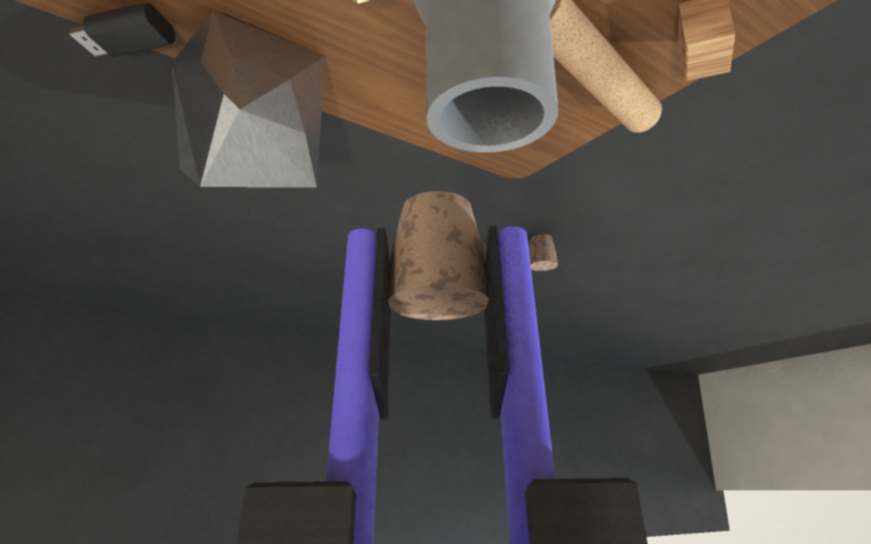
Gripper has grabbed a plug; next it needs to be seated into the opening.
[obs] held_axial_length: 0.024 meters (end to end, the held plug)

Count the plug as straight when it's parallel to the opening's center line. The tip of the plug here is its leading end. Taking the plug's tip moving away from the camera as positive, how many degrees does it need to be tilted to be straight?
-3.4°

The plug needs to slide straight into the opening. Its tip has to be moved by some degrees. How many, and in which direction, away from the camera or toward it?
3.4 degrees, toward the camera.

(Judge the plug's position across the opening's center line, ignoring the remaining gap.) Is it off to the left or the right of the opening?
left

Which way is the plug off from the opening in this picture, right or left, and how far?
Left, 12.8 mm

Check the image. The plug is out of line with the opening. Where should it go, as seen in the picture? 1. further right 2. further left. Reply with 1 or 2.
1

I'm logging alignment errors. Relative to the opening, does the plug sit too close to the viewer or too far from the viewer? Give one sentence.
It sits too far from the viewer.

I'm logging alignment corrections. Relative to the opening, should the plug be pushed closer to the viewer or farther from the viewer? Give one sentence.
It should be pushed closer to the viewer.

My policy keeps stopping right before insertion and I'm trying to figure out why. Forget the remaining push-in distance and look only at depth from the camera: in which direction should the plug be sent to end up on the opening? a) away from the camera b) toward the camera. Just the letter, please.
b
